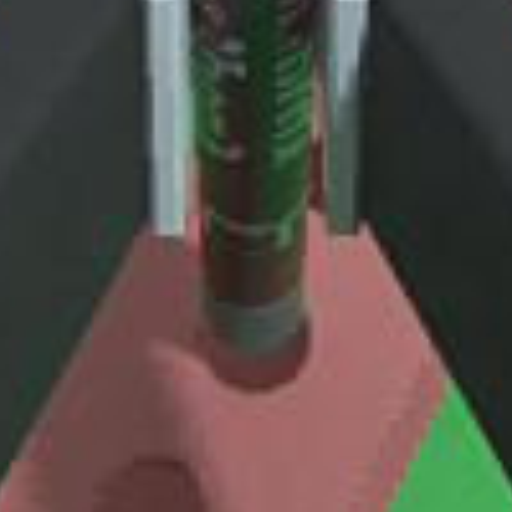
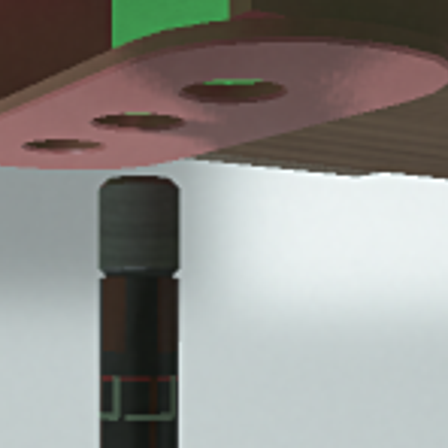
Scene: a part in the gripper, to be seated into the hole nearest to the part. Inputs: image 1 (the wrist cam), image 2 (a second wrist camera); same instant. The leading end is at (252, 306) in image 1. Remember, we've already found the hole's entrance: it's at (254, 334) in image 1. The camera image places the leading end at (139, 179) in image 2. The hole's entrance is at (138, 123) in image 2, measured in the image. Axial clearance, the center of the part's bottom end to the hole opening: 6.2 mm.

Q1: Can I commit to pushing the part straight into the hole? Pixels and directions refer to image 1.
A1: Yes. It's lined up and straight, so push it straight in.
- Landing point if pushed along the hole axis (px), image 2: (139, 123)
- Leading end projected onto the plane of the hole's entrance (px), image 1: (252, 333)

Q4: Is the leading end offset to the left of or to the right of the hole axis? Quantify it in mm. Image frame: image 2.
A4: 0 mm
